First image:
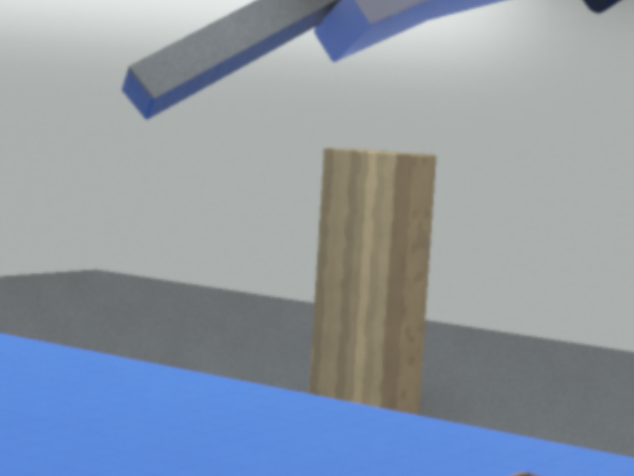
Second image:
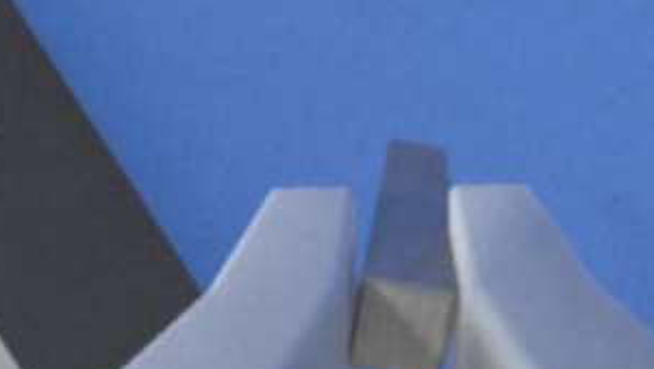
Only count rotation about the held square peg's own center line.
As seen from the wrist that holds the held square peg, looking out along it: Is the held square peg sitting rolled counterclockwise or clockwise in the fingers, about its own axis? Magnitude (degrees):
clockwise, 11 degrees

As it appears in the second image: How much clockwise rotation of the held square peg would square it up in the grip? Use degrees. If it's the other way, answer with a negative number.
-11
